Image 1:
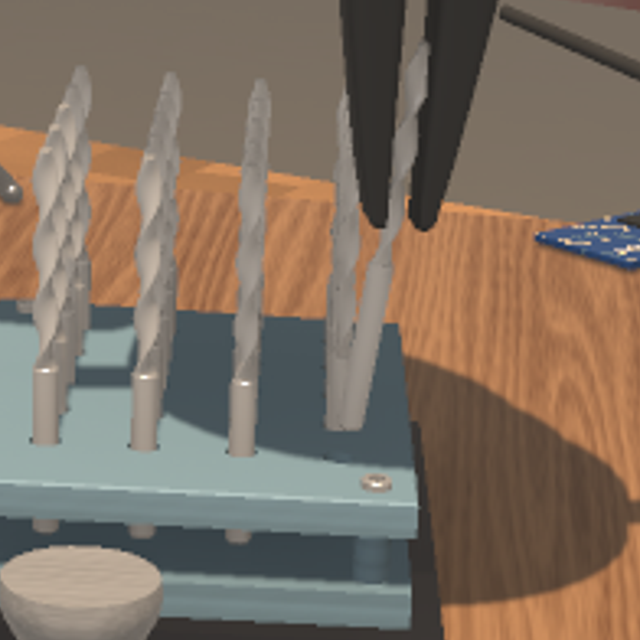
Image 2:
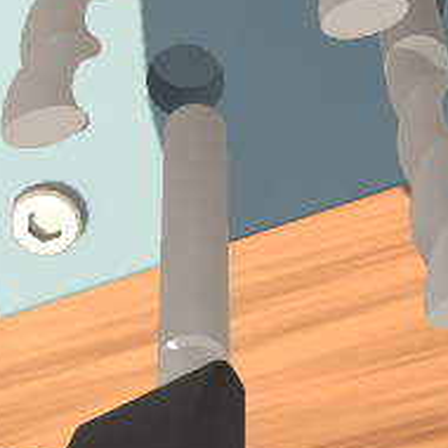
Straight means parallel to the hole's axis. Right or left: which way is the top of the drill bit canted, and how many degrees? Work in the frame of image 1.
Right, 7 degrees
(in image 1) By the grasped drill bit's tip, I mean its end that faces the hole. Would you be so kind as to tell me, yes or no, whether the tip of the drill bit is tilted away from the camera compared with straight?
Yes
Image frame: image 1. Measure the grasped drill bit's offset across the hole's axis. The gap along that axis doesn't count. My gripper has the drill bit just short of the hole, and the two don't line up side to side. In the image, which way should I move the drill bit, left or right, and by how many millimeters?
Left, 1.3 mm
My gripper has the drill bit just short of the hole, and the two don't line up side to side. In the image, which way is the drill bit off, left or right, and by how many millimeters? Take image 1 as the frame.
Right, 1.3 mm
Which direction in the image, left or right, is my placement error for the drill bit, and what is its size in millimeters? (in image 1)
Right, 1.3 mm
